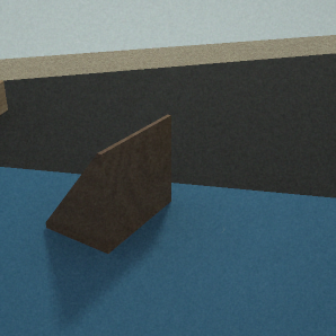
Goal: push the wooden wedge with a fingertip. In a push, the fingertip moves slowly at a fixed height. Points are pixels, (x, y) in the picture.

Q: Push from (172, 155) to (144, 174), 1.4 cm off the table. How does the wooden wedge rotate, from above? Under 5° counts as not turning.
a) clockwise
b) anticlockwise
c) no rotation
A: c
